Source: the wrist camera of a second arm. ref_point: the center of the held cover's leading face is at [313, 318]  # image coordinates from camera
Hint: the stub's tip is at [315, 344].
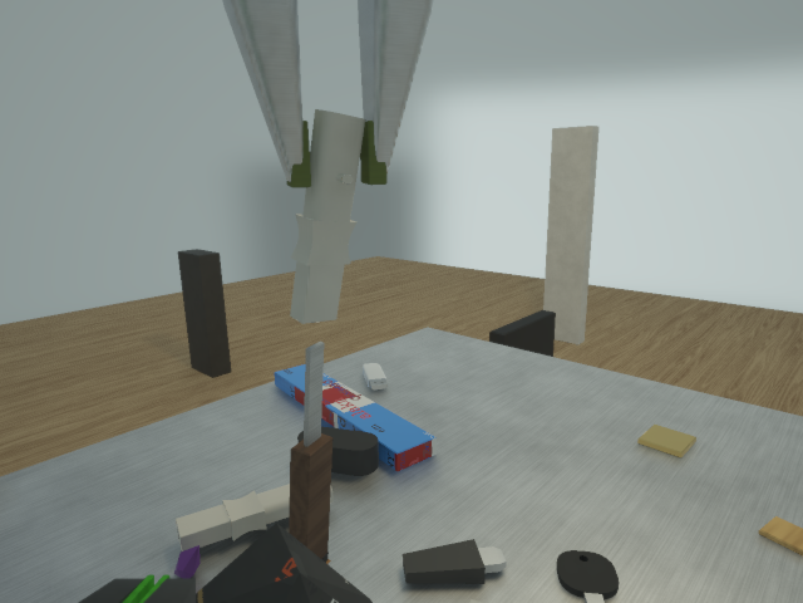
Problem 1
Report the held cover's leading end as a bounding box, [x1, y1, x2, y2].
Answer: [289, 312, 337, 324]
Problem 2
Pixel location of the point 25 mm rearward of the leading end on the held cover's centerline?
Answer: [321, 257]
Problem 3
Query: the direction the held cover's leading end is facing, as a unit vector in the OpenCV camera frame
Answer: [-0.17, 0.95, 0.27]
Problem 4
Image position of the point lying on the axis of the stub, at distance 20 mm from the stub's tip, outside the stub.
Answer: [316, 297]
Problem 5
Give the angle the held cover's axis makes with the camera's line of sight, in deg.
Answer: 71.0
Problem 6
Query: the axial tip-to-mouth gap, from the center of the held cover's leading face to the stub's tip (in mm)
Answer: 11.8
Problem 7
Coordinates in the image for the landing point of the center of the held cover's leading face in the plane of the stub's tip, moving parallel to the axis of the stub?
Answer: [312, 345]
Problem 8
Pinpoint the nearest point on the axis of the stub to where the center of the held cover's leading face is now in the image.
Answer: [316, 317]
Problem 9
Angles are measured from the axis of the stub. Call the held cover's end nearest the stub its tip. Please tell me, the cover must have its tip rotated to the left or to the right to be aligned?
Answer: To the right.
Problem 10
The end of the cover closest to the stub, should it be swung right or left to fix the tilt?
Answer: It should be swung right.
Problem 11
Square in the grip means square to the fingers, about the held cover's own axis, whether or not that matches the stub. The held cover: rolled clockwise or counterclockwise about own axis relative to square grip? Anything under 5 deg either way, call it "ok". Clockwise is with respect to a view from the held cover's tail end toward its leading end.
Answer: Counterclockwise
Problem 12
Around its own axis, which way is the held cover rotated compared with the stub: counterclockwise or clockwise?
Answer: Clockwise
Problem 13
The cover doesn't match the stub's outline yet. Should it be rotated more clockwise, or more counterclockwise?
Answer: It should be rotated more counterclockwise.
